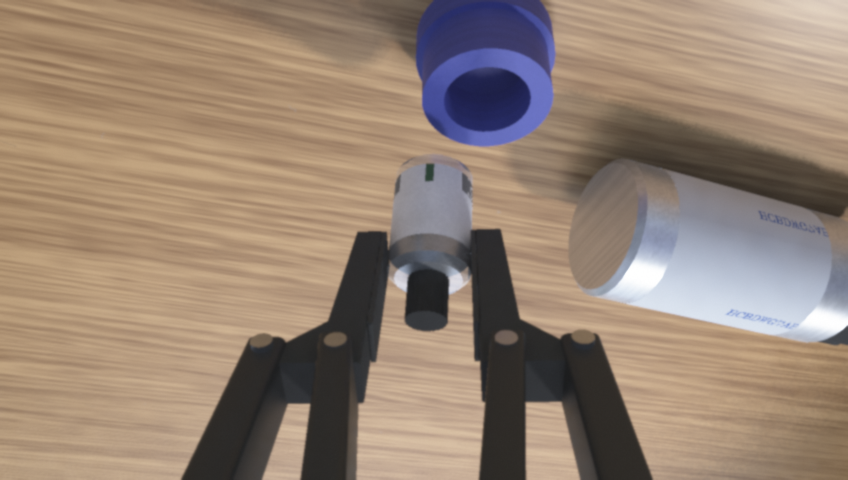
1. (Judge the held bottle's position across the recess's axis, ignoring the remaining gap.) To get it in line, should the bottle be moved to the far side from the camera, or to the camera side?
To the camera side, 19.6 mm.
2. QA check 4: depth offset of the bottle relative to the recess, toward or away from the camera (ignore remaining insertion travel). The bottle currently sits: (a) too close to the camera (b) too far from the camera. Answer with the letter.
b
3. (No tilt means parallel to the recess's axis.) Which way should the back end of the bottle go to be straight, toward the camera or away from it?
Toward the camera, by 2°.
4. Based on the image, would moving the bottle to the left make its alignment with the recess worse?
Yes
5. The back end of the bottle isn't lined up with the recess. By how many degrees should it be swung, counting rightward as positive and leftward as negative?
+2°
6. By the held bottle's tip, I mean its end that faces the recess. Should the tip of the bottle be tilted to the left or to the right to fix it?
The tip should be tilted to the left.
